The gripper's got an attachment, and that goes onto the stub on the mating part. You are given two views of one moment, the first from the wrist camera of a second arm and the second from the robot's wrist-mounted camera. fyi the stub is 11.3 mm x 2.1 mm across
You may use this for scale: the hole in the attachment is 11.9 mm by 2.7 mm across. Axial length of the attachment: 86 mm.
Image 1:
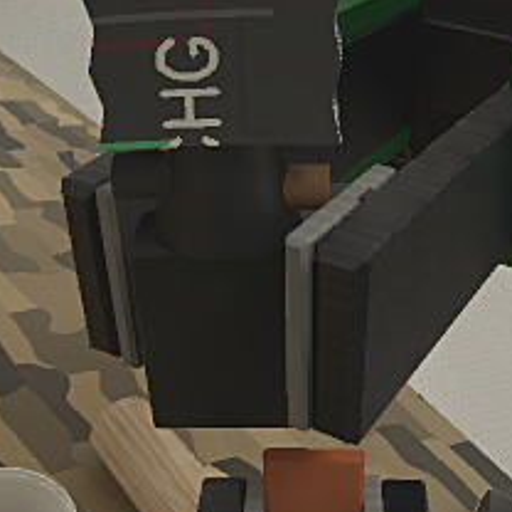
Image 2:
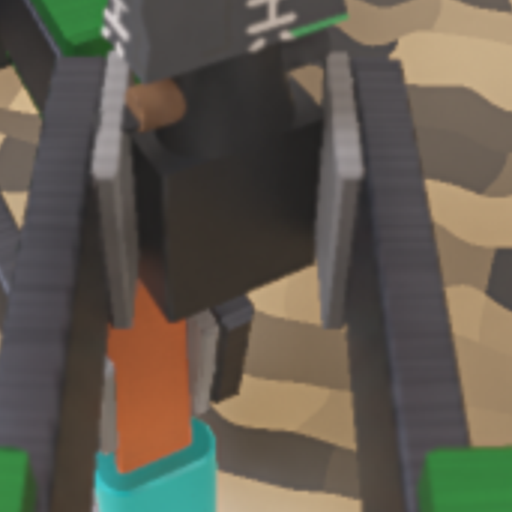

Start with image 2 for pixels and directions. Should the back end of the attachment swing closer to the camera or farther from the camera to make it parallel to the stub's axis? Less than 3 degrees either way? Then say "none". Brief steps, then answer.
If it were straight, the attachment would be seen about 42° from end-on
It's seen about 42° from end-on
Its back end leans 42 - 42 = 0°
So: none
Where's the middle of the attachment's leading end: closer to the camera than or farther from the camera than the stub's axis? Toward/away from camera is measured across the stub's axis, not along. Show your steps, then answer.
Image 2: leading end at (225, 268), stub at (138, 280)
Image 1: leading end at (239, 402), stub at (314, 454)
Let g be the gap along the axis, d the offset away from image 2's camera, and s the offset to the right in image 2
s ≈ 9.9 mm
In image 2 it looks 0.5 mm out along the axis: 0.66 g + 0.75 d - 0.05 s = 0.5
In image 1 it looks 5.8 mm out along the axis: 0.72 g - 0.63 d + 0.3 s = 5.8
Solving: g = 2.9 mm, d = -1.2 mm
So: Closer
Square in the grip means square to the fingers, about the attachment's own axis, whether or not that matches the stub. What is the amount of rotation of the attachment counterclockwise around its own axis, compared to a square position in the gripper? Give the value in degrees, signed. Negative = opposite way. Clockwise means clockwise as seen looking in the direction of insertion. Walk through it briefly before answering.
Across its leading end, its midline runs from (150, 298) to (295, 239)
Square in the fingers, that would run from (142, 267) to (307, 268)
So it's rolled about 29° counterclockwise
So: +29
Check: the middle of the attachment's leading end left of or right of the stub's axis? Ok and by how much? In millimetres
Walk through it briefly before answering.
Leading end at (225, 268), stub at (138, 280)
Gap along the axis ≈ 2.9 mm
Pushed straight on, it lands at (225, 285)
Its miss has a component of 86.6 px right
Scale that way ≈ 8.78 px/mm
Offset = 86.6 / 8.78 = 9.9 mm
So: Right, 9.9 mm
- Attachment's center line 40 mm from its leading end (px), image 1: (219, 54)
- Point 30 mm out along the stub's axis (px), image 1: (316, 210)
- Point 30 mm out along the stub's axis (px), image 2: (121, 72)
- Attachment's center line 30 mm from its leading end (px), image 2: (226, 52)
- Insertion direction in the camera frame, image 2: [-0.01, 0.75, 0.67]
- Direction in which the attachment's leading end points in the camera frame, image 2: [-0.02, 0.75, 0.67]
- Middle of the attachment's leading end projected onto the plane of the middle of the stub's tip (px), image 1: (241, 421)
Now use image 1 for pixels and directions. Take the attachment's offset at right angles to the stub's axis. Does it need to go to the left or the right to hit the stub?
right
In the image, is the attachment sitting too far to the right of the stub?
No
